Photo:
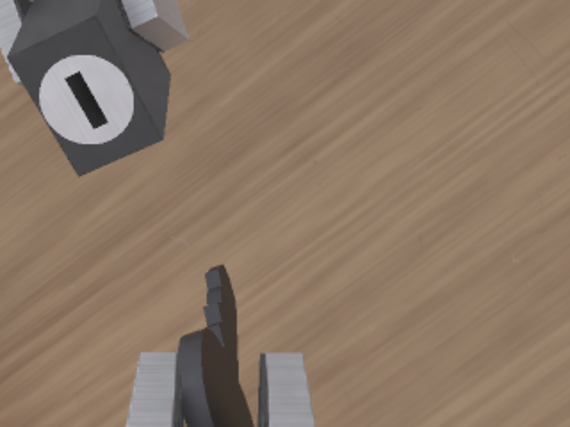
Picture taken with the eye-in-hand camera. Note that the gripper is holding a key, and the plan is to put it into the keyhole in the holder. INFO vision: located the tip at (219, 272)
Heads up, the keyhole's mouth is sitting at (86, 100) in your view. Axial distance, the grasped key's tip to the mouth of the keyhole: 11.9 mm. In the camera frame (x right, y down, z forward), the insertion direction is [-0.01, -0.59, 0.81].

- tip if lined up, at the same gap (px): (78, 131)
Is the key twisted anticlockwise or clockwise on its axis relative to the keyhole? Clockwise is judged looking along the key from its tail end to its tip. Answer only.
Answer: clockwise
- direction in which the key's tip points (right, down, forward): [-0.02, -0.60, 0.80]
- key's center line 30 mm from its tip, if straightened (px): (218, 382)
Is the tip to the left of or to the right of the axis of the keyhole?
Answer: right
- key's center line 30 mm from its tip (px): (221, 384)
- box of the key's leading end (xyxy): [210, 263, 229, 281]
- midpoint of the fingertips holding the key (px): (221, 412)
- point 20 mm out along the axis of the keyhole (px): (72, 154)
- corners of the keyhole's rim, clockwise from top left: (64, 78), (79, 71), (108, 122), (93, 129)
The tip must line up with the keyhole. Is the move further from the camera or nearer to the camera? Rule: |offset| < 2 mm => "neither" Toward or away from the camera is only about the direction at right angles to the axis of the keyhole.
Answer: nearer
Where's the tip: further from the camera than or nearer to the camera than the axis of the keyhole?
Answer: further
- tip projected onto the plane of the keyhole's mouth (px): (220, 236)
